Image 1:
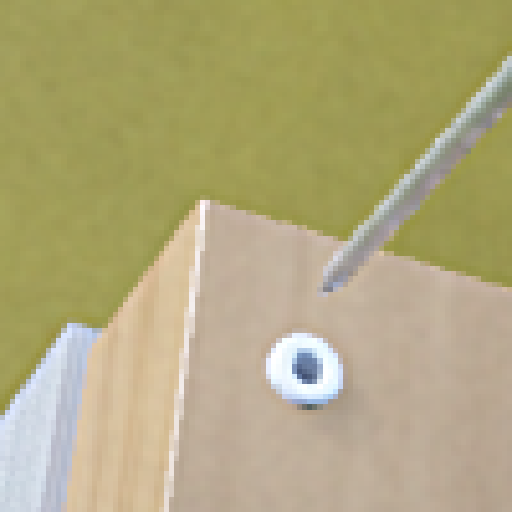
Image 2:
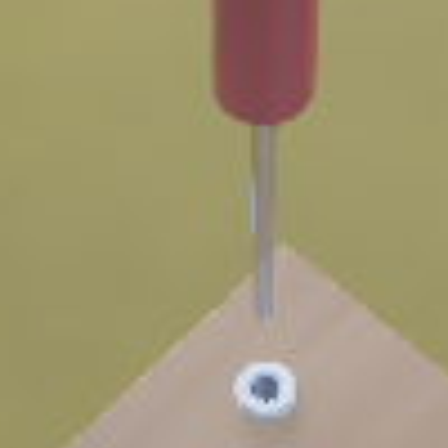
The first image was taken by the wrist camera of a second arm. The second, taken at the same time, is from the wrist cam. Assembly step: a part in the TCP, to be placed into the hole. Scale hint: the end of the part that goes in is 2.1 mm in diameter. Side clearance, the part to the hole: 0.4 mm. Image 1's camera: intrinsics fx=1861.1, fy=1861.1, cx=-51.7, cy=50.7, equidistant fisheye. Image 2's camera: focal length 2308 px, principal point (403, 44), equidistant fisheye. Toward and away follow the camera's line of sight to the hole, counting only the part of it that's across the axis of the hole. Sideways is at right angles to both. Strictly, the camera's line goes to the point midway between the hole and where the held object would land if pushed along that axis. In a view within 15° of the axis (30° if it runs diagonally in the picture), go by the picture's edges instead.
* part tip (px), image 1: (319, 293)
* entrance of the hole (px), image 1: (309, 367)
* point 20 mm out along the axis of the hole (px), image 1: (425, 248)
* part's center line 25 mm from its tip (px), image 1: (475, 120)
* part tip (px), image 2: (263, 322)
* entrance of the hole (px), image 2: (265, 387)
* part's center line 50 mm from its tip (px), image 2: (264, 17)
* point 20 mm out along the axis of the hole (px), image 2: (263, 289)
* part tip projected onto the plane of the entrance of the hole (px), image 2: (264, 355)
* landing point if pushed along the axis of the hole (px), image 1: (283, 332)

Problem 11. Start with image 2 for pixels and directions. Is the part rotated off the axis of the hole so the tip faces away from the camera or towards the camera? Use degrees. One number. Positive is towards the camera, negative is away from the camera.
0

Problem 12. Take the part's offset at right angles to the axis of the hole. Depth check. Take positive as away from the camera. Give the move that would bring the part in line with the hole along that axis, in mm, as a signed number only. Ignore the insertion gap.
-3.5

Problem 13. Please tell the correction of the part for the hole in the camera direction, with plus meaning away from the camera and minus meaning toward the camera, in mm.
-3.5 mm
